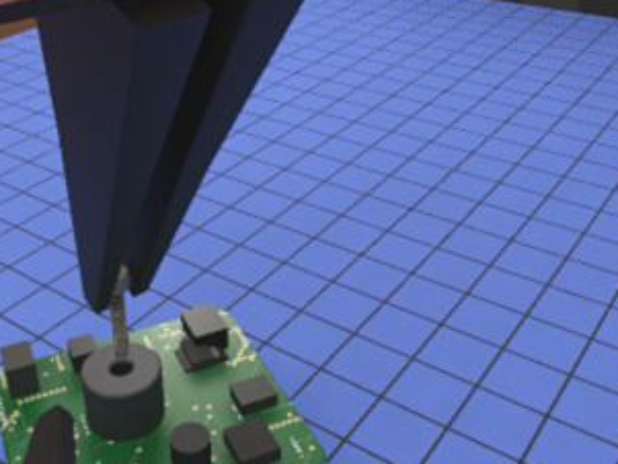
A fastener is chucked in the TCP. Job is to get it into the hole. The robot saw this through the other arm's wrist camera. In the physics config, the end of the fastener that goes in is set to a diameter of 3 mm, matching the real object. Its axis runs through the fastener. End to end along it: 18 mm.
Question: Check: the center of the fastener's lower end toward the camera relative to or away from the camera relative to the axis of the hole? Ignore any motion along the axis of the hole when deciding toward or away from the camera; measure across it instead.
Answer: Toward
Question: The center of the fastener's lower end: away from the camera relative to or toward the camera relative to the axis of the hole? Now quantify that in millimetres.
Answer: Toward, 5 mm
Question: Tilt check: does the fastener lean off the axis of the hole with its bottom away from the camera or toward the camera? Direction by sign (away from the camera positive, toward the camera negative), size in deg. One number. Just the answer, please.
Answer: 0
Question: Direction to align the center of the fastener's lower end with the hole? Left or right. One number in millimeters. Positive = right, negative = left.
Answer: -1
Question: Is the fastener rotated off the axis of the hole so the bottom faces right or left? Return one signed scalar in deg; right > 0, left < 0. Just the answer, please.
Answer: 0
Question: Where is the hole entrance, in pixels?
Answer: (121, 367)
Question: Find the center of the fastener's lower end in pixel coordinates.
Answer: (122, 353)
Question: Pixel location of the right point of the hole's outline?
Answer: (132, 365)
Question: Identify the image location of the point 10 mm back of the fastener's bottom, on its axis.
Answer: (117, 310)
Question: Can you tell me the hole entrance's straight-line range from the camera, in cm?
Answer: 16.9 cm
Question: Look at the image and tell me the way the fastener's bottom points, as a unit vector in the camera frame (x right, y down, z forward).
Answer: [0.03, 0.89, 0.45]
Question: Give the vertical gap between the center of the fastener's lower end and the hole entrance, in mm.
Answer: 8 mm
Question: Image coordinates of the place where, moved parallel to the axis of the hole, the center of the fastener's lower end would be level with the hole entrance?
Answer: (126, 384)
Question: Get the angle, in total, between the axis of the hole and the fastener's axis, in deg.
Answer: 0 deg
